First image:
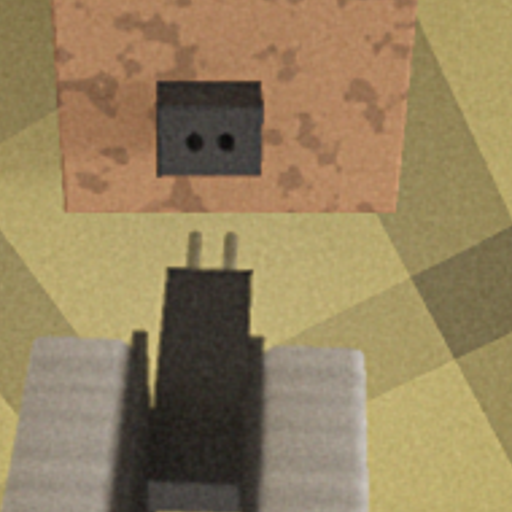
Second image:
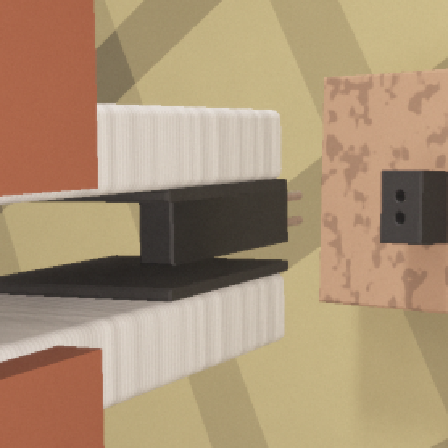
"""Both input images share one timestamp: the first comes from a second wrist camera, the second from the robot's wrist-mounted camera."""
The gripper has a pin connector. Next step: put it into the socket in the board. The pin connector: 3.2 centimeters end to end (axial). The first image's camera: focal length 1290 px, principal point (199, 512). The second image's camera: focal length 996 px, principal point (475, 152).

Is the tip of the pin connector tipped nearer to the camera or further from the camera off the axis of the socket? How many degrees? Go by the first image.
nearer, 14°
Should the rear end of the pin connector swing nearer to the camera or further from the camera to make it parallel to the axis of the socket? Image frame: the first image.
nearer
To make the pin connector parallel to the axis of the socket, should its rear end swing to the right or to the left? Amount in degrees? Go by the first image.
right, 5°
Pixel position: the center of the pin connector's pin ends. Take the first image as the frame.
(213, 236)
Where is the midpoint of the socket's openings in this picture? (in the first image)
(209, 142)
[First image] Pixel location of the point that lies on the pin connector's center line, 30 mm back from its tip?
(195, 476)
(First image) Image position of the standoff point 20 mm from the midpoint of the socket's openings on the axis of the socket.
(213, 221)
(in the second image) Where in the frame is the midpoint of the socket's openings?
(399, 207)
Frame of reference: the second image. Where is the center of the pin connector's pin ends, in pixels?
(298, 207)
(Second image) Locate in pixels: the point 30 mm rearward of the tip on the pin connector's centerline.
(168, 227)
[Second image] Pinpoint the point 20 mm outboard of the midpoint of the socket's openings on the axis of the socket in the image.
(314, 207)
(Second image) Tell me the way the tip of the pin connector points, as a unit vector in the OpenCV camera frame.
[0.32, -0.02, 0.95]
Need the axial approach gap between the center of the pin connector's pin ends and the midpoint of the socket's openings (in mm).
23 mm
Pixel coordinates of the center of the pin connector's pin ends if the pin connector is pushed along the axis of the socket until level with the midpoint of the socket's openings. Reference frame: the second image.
(399, 207)
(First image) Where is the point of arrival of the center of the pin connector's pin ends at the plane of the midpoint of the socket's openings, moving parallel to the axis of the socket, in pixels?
(208, 142)
